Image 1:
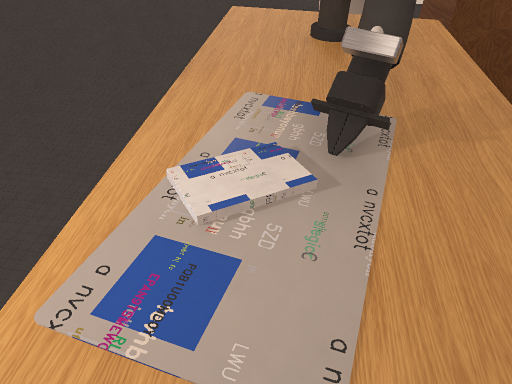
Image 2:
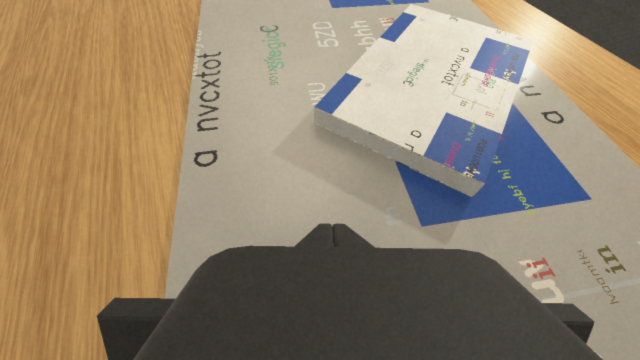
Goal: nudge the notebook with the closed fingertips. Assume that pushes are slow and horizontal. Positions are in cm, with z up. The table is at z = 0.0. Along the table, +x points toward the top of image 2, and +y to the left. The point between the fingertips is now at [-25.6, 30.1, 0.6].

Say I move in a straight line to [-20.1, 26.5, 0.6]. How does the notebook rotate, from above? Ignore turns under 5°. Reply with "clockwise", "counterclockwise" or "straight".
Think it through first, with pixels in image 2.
The push goes from [331, 229] to [397, 133].
In image 2, it goes mostly up.
The center of mass is at [434, 77].
The push's line passes through the center of mass.
Pushing up, through the center of mass, slides it with almost no turn.
Answer: straight

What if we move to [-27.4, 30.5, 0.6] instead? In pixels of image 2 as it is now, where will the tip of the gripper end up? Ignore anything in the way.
[322, 272]

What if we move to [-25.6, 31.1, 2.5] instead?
[306, 207]
